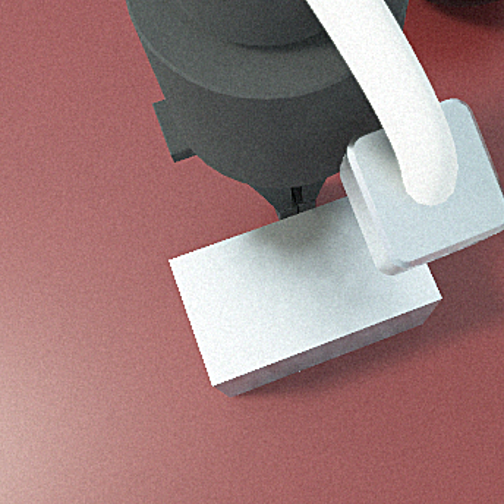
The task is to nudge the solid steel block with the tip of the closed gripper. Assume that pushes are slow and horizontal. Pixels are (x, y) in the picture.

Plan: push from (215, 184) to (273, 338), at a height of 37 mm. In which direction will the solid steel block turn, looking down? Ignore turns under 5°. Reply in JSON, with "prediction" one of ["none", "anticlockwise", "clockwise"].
{"prediction": "anticlockwise"}
